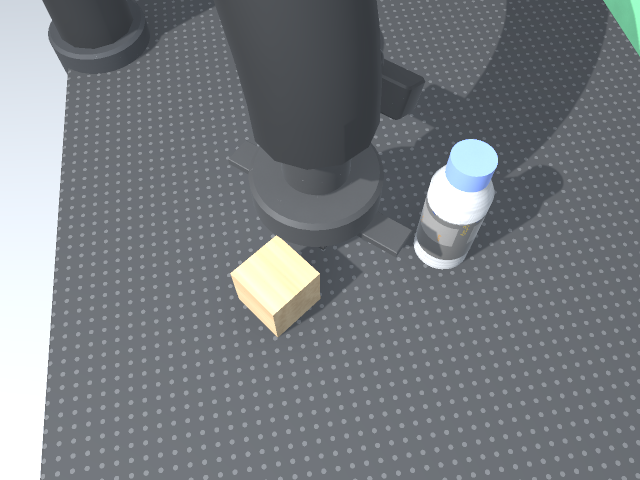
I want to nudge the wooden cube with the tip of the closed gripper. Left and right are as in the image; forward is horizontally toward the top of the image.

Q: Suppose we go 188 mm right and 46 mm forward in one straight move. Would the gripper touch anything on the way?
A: Yes.
